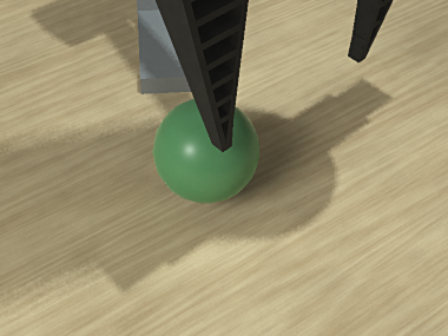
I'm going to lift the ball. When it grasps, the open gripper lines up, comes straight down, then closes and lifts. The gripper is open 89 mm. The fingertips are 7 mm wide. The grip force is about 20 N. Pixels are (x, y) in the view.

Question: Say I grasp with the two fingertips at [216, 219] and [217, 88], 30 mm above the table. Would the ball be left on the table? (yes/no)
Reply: no
